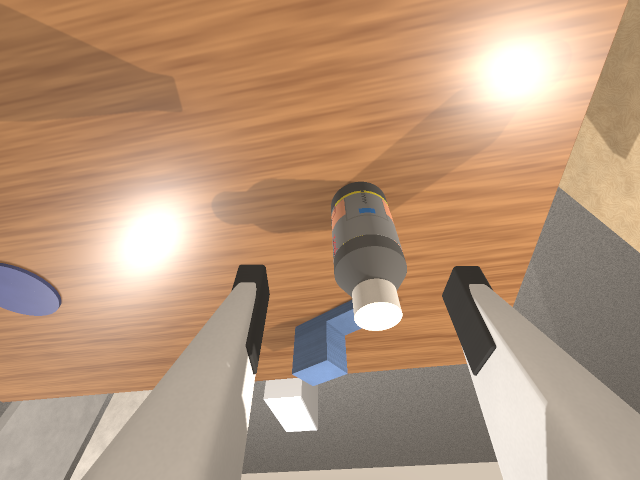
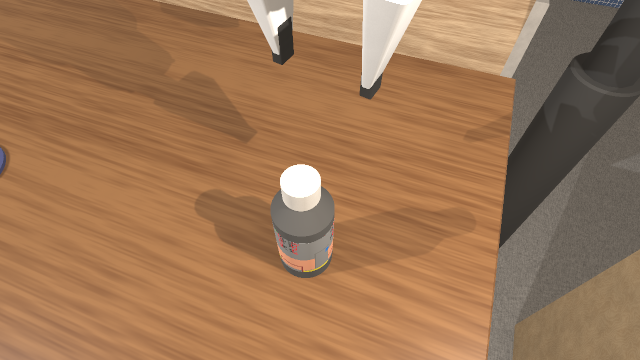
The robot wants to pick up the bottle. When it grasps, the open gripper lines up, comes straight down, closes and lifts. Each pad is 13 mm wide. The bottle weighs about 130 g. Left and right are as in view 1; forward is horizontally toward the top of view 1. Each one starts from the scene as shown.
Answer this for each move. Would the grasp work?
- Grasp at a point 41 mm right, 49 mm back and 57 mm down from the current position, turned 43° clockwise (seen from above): No
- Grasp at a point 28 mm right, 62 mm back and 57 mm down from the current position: Yes
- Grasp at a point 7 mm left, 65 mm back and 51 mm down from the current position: No
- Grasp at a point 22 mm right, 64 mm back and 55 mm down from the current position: Yes
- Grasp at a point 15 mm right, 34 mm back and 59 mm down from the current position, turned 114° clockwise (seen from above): No
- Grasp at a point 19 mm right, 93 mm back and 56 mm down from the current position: No
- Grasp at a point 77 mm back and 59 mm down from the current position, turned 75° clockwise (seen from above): No
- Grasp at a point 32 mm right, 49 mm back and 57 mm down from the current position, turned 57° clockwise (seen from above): No
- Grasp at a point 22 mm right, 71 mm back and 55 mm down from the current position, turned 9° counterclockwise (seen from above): Yes
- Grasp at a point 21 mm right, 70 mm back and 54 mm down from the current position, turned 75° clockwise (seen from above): Yes
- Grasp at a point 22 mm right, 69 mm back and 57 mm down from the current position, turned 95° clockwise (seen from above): Yes
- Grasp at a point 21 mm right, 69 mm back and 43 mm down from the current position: Yes
